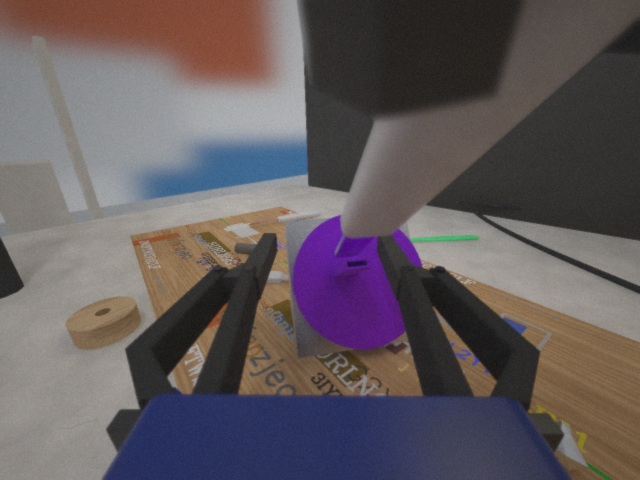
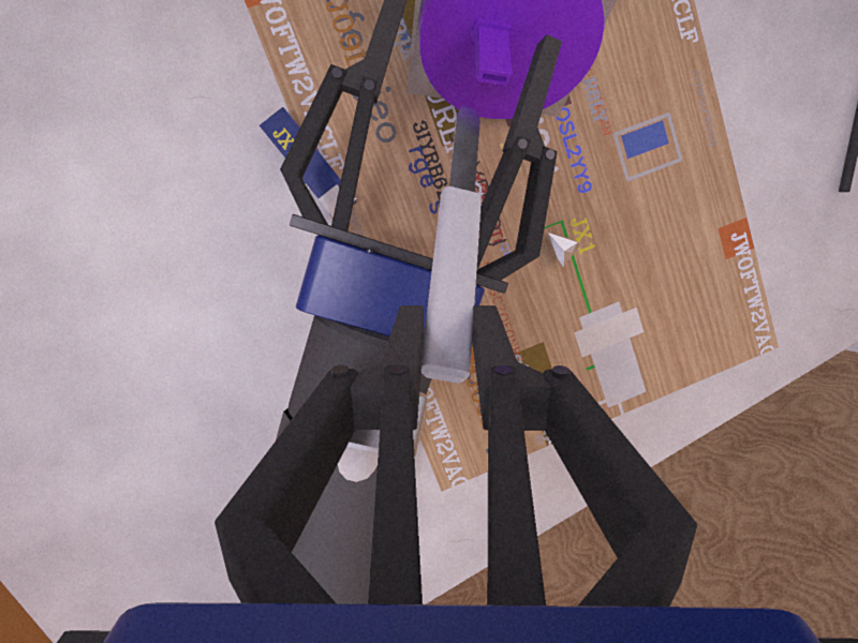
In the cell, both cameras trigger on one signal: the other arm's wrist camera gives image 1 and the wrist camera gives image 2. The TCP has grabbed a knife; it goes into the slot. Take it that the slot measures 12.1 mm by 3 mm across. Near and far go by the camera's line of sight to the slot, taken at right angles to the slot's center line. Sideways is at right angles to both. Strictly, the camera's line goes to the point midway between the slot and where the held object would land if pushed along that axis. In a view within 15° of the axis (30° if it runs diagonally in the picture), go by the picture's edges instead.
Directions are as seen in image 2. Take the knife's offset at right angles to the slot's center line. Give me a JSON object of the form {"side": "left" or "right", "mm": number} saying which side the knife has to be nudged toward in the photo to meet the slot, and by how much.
{"side": "right", "mm": 12.8}

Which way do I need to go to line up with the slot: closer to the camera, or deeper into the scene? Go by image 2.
Deeper into the scene.

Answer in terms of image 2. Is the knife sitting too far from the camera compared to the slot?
No

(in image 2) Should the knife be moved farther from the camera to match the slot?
Yes

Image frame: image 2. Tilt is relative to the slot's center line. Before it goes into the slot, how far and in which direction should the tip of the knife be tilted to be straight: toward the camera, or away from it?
3° toward the camera

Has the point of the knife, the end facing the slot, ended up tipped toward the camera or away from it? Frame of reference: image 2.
Away from it

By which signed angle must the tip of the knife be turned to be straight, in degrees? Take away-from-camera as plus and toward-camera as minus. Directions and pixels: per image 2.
-3°

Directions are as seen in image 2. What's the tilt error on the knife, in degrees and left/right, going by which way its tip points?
5° right

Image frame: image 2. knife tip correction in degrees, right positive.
-5

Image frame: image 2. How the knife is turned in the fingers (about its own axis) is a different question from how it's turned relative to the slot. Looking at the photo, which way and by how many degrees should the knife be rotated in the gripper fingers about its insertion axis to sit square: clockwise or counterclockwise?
counterclockwise, 14°
